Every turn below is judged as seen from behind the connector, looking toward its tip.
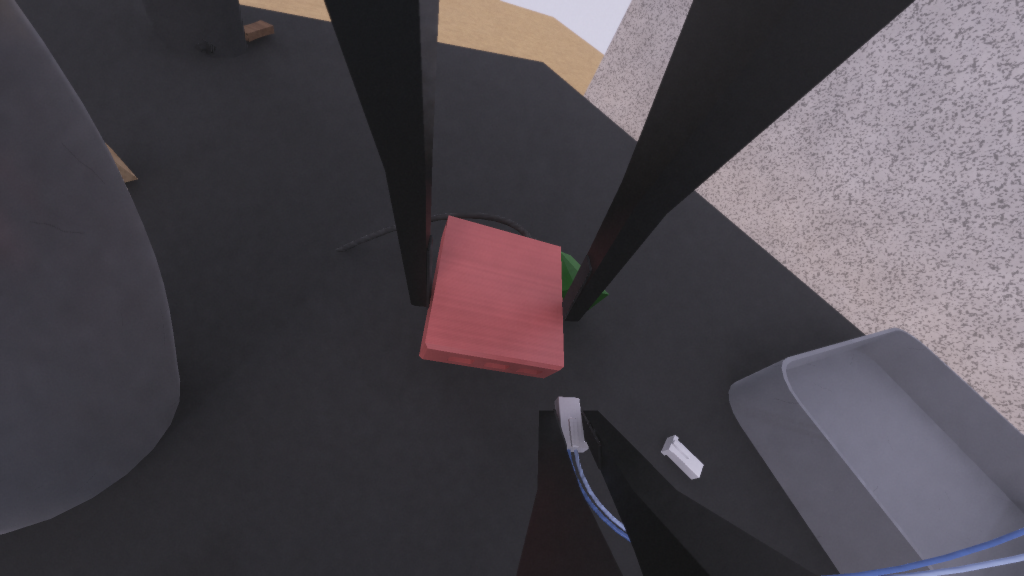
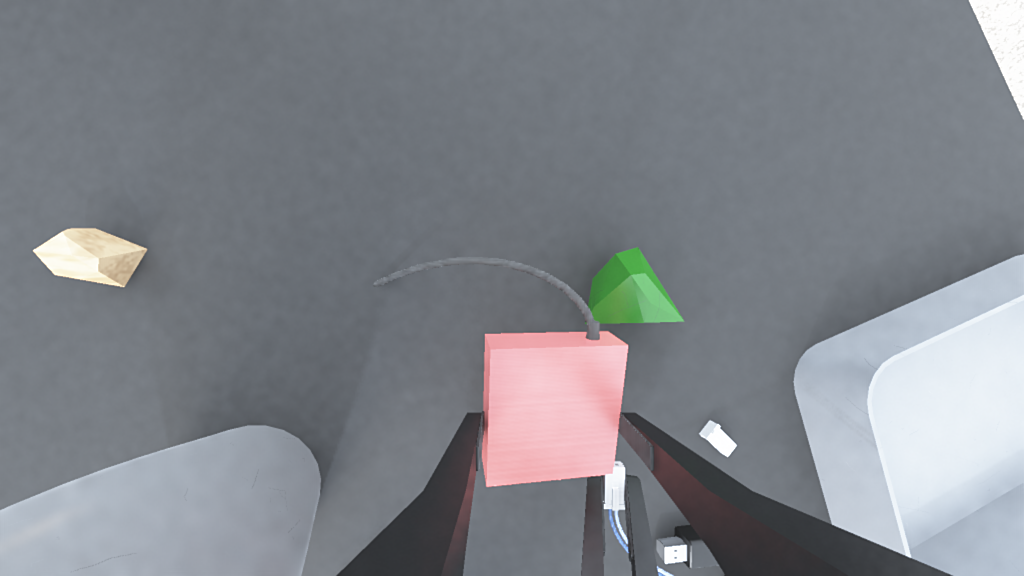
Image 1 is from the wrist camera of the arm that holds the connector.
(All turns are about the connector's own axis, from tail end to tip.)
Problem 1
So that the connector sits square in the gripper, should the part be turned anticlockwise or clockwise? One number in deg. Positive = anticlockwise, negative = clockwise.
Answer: 12
